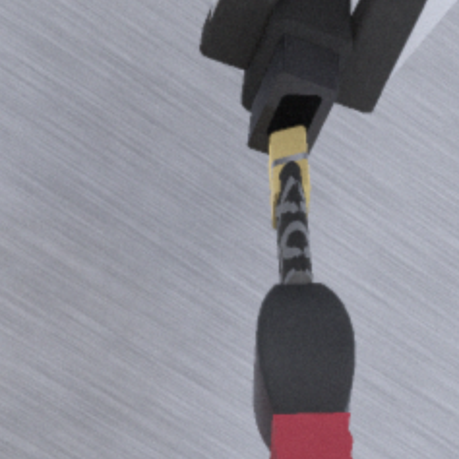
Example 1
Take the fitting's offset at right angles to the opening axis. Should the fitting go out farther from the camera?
No
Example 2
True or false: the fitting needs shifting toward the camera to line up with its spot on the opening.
True
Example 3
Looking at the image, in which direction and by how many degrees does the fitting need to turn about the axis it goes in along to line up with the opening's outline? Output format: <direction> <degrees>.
clockwise 17.8
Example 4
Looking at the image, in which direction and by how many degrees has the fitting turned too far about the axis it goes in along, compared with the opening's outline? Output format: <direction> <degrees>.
counterclockwise 17.8
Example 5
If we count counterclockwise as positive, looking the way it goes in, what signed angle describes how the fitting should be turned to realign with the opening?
-17.8°
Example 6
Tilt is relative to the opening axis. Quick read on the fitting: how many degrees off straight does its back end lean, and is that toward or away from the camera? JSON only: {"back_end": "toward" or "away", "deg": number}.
{"back_end": "away", "deg": 6.6}
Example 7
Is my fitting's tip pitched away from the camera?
No.
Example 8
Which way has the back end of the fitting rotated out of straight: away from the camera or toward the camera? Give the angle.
Away from the camera, 6.6°
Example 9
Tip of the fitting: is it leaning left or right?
Left.
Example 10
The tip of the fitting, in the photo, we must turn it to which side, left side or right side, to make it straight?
right
